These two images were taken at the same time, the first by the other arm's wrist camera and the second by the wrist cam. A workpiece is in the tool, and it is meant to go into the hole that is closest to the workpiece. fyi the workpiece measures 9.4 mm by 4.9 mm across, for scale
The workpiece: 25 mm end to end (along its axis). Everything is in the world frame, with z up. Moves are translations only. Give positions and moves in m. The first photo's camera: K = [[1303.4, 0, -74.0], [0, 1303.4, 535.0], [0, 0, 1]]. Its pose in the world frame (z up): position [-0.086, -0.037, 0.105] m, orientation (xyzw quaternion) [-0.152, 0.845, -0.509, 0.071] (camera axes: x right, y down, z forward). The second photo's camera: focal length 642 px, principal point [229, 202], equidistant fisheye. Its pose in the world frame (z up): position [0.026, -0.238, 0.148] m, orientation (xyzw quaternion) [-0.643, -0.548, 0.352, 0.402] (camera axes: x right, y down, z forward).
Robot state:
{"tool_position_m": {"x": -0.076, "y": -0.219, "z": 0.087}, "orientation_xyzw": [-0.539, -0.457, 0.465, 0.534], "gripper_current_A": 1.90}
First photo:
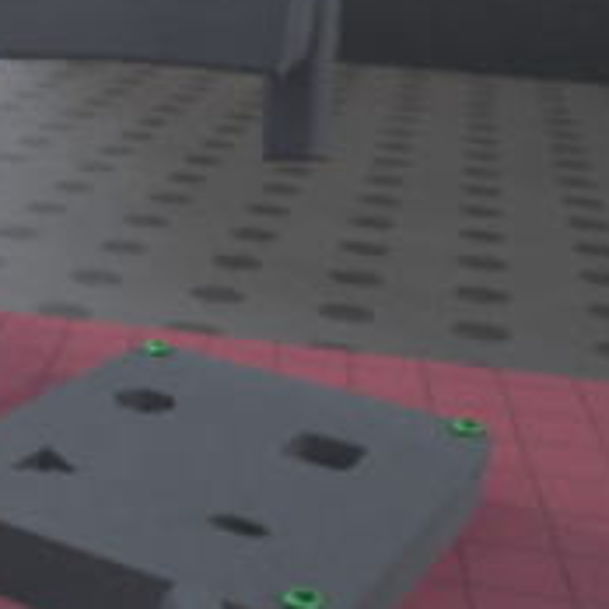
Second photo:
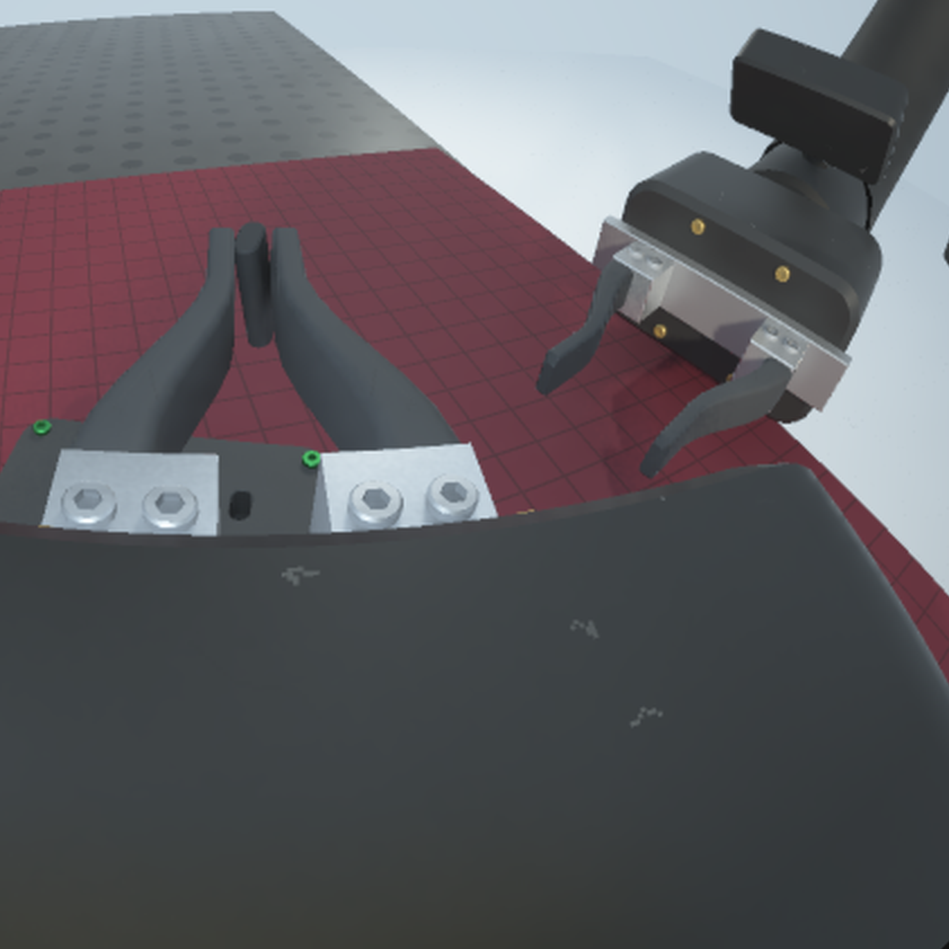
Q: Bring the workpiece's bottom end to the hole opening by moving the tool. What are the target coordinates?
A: {"x": -0.076, "y": -0.224, "z": 0.031}
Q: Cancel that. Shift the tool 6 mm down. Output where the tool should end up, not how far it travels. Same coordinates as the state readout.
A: {"x": -0.076, "y": -0.219, "z": 0.081}
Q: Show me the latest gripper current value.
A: 1.90 A
